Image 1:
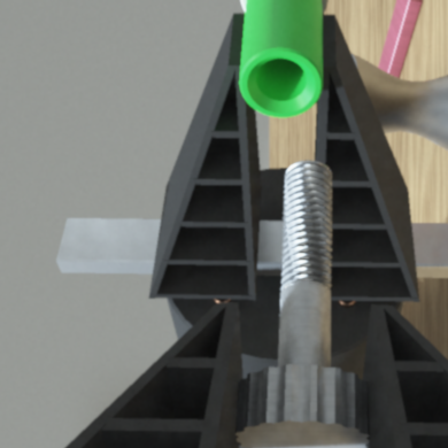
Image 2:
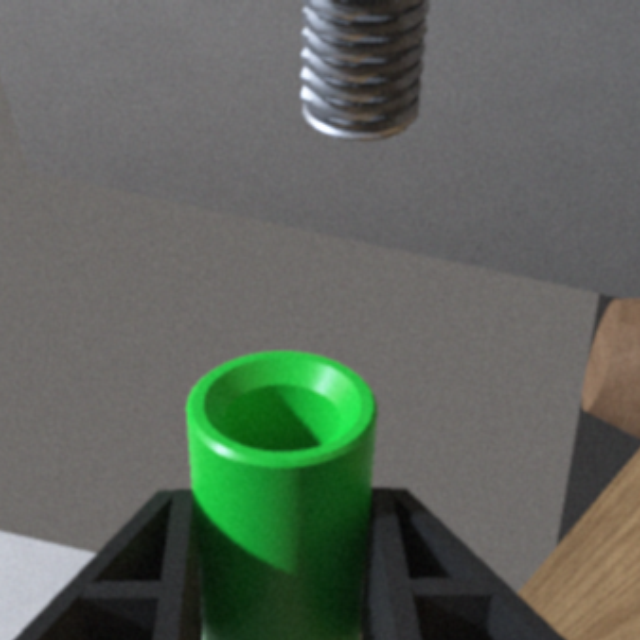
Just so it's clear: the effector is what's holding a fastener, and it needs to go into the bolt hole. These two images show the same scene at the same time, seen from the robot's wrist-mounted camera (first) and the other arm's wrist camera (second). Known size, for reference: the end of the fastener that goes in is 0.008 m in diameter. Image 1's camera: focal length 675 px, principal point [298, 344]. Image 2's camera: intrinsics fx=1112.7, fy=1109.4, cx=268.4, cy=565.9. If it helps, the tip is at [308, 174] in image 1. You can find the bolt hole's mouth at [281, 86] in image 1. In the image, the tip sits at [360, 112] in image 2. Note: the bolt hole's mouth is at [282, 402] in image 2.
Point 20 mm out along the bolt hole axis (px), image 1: [278, 163]
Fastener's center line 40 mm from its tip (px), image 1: [303, 400]
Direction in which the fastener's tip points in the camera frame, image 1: [0.02, -0.91, 0.40]
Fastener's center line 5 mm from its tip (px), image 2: [364, 38]
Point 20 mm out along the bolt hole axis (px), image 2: [282, 164]
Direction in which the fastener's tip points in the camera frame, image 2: [0.02, 0.62, 0.78]
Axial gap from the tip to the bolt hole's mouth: 23.2 mm
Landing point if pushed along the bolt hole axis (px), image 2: [345, 396]
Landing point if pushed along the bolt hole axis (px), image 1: [309, 82]
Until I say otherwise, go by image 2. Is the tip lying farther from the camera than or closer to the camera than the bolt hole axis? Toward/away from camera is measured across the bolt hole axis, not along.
Farther
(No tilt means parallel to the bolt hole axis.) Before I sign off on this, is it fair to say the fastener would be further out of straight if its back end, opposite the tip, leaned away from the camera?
No
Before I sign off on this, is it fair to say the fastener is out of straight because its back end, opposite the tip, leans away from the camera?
No
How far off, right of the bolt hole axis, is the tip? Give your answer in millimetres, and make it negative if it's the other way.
5.1
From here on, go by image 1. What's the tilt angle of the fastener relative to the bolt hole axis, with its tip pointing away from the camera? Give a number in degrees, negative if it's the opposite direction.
-6.8
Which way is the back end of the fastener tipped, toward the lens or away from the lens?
Away from the lens
